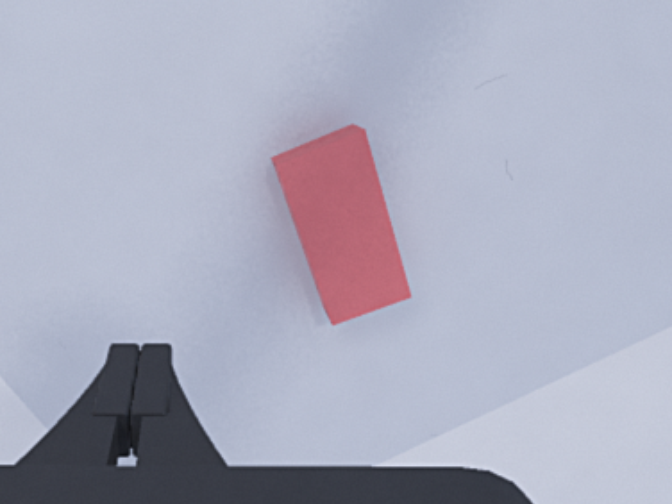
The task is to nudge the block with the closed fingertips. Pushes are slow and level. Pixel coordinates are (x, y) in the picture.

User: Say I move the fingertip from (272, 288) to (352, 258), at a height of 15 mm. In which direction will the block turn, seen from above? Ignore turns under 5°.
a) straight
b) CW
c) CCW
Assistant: c
